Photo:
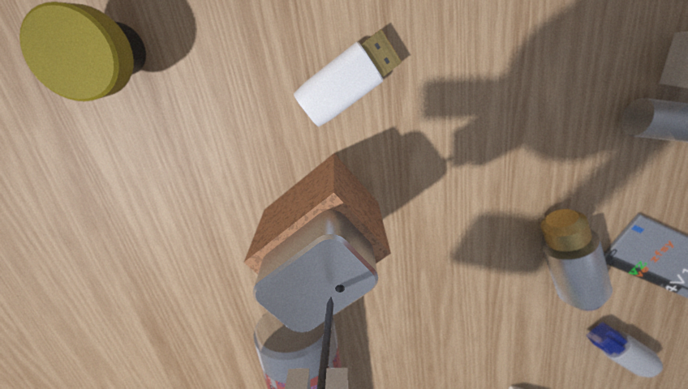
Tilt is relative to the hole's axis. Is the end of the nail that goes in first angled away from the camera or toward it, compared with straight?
away
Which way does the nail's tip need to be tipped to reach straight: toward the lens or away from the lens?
Toward the lens, by 2.3°.
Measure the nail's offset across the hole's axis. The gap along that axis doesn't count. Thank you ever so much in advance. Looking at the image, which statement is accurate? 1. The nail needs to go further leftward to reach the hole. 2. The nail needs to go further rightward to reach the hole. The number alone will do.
2
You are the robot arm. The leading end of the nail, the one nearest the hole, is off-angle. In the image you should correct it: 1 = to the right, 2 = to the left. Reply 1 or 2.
2
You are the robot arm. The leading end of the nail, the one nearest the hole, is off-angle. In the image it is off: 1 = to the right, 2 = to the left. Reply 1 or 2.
1
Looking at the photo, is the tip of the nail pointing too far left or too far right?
It's pointing too far right.
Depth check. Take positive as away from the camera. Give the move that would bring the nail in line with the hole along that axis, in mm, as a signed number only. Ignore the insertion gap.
-1
